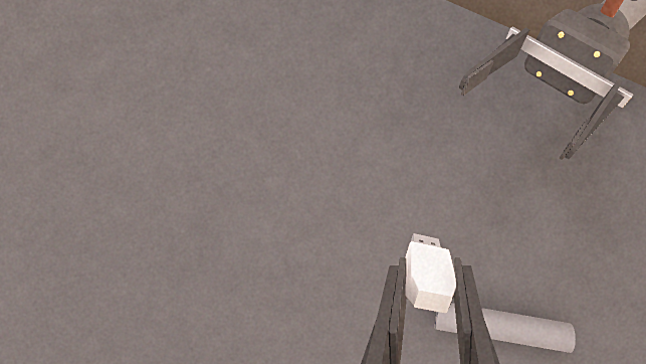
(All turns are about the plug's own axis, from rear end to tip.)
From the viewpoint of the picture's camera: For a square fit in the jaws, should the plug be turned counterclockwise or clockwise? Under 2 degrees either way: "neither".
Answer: counterclockwise

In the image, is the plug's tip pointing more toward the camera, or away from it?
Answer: away

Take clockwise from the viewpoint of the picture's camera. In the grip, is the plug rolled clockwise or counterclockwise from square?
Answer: clockwise

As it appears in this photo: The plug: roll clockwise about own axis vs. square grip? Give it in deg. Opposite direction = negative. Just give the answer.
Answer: 16

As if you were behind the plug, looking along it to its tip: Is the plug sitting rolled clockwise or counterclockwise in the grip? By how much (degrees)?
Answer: clockwise, 16 degrees
